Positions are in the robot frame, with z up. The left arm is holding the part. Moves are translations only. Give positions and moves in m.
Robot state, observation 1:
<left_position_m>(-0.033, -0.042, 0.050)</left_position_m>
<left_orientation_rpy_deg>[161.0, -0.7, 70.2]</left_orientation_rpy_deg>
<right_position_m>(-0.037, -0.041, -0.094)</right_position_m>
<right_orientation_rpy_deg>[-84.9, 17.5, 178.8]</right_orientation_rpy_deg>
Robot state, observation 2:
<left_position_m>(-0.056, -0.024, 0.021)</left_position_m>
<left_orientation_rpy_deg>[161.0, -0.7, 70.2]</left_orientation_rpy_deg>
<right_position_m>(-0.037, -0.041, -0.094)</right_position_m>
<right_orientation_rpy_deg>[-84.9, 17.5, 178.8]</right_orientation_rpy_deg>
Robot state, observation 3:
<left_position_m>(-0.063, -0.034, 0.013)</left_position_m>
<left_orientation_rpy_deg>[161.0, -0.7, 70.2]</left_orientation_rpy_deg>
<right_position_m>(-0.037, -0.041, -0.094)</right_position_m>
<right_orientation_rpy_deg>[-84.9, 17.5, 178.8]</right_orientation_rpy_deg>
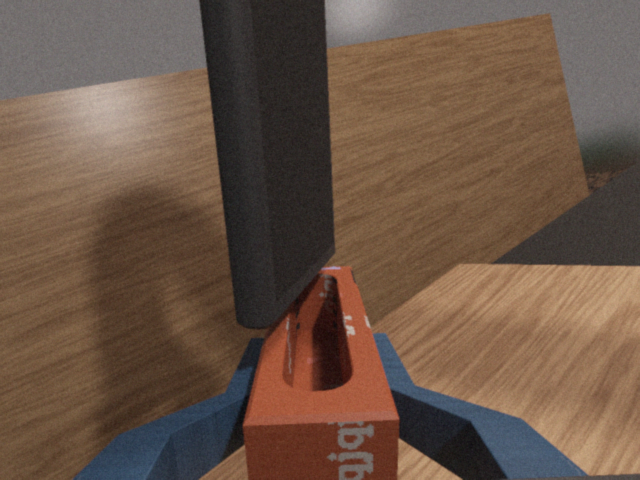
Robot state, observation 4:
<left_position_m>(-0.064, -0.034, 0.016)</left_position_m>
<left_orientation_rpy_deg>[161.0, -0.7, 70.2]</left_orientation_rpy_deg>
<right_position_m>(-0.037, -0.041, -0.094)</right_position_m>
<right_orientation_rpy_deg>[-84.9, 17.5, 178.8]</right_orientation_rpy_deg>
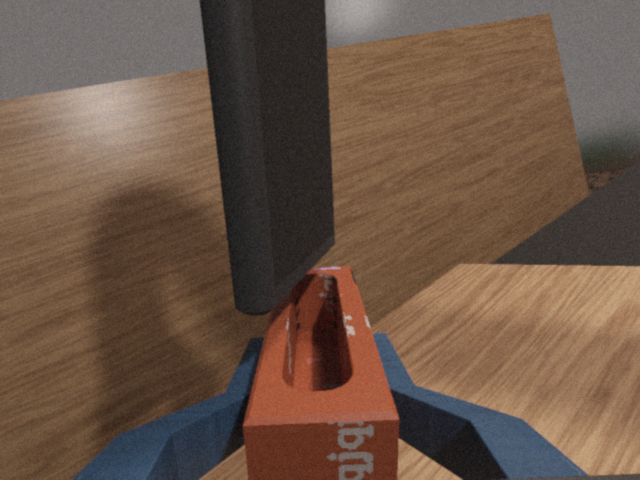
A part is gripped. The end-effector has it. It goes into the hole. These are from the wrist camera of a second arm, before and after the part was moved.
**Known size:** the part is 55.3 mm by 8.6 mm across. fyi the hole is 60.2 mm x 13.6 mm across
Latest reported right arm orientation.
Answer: [-84.9, 17.5, 178.8]
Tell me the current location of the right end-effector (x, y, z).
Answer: (-0.037, -0.041, -0.094)
